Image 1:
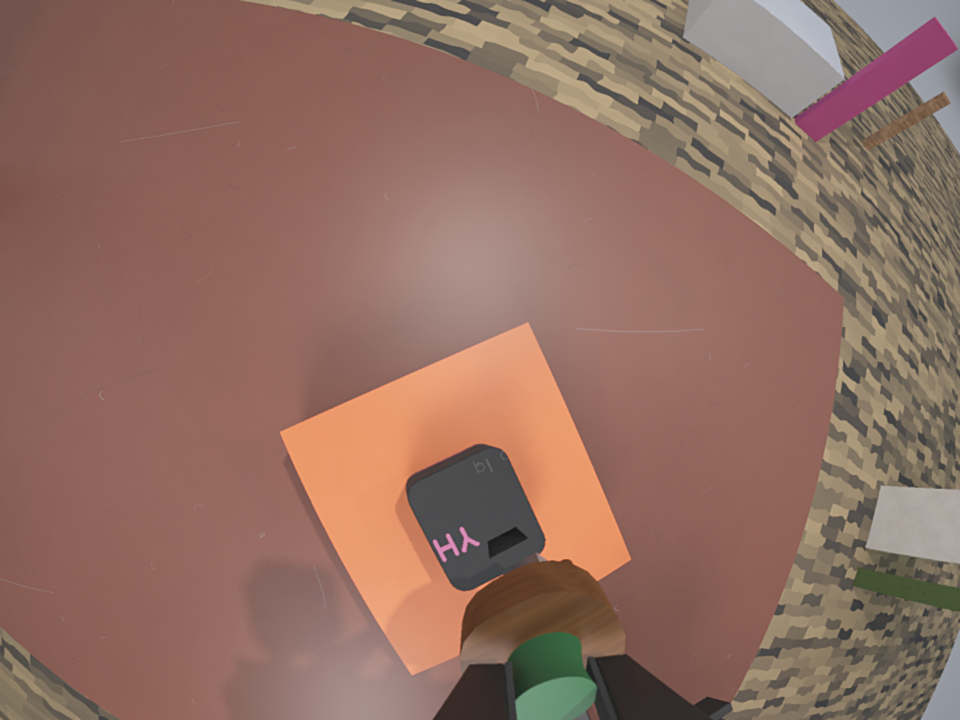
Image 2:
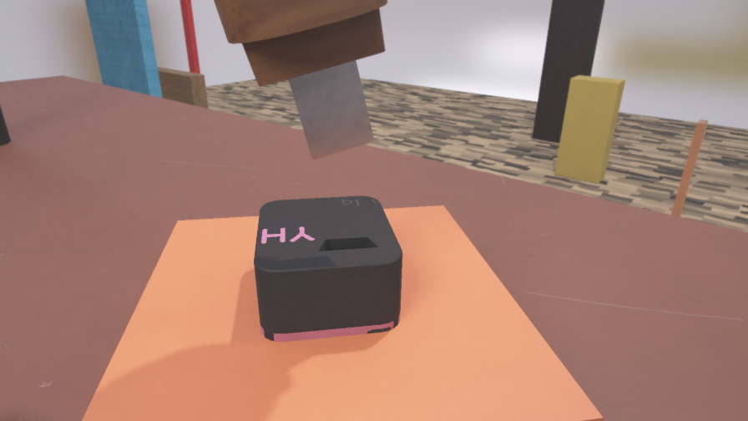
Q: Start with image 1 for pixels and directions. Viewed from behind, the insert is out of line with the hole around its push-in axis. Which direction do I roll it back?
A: Clockwise

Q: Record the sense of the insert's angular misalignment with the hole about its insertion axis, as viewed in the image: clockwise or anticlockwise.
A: anticlockwise

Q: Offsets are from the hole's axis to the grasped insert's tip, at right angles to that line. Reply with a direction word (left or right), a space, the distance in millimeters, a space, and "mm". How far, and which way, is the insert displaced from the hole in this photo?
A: left 1.1 mm

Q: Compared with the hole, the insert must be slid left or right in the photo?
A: Right

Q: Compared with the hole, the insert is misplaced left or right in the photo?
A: Left

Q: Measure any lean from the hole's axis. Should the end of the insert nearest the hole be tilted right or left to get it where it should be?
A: left

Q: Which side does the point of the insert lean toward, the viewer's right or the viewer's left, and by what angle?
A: The viewer's right, 11.2°

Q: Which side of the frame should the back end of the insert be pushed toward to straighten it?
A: Right

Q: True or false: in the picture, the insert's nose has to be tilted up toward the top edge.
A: False

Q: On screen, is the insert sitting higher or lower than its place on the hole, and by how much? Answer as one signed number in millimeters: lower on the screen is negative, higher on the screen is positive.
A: -1.2 mm

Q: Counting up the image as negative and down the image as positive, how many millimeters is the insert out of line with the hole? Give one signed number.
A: +1.2 mm

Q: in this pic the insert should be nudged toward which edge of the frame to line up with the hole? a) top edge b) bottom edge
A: a
